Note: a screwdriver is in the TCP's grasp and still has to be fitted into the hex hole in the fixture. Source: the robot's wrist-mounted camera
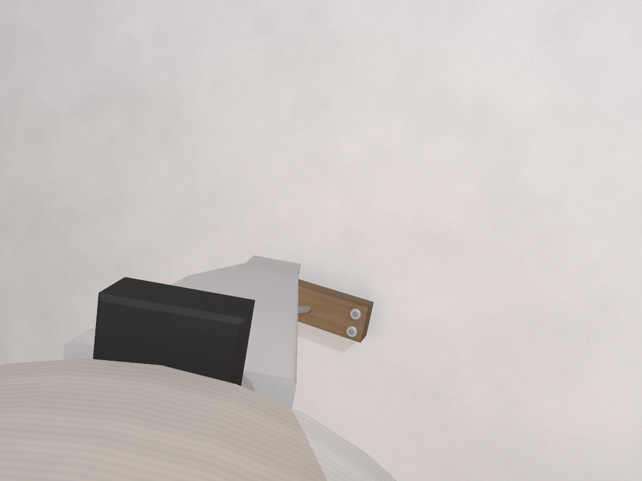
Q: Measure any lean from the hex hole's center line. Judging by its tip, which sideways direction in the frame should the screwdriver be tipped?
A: Right
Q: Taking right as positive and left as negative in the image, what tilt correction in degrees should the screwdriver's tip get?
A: 7°
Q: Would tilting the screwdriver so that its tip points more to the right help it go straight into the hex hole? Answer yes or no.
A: yes
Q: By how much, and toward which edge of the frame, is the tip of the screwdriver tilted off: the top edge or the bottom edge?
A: 15° toward the bottom edge
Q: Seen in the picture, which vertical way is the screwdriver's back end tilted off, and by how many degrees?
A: Up, 15°
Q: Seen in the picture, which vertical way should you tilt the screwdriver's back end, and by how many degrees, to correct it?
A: Down, 15°
